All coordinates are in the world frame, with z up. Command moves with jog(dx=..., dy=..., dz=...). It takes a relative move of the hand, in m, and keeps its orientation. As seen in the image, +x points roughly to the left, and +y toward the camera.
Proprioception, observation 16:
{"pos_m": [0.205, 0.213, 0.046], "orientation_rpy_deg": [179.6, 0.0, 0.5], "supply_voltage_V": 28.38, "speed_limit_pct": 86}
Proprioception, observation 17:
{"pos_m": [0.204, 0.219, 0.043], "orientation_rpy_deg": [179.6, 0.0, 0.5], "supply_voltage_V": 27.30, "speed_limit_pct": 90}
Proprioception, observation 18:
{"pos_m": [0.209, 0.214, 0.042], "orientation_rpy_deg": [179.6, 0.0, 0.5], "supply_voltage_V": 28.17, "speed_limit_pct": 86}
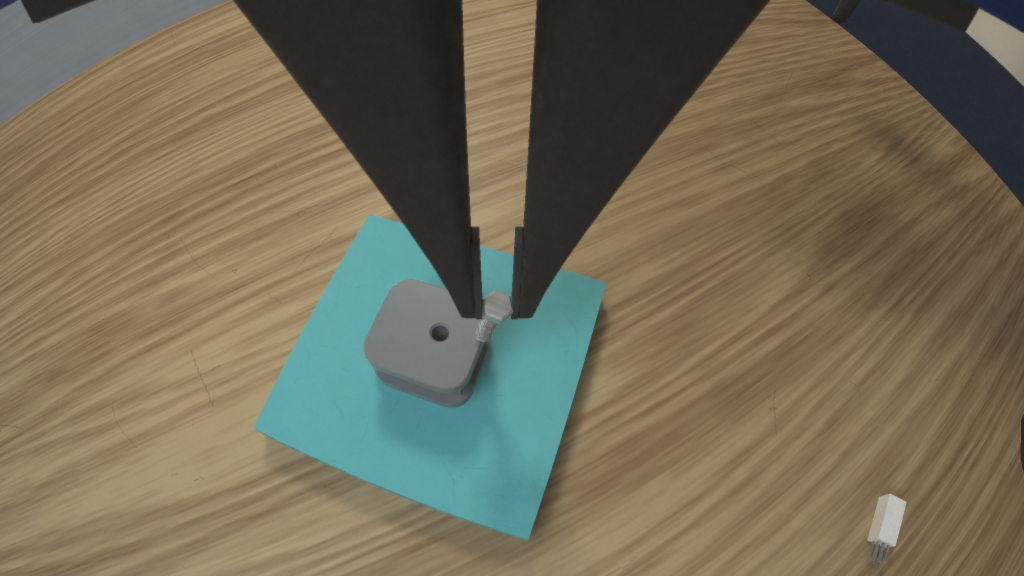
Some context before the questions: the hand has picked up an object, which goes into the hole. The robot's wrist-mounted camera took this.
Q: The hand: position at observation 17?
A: [0.204, 0.219, 0.043]

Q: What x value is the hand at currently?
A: 0.209

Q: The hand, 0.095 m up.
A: jog(dx=0.000, dy=0.000, dz=0.095)
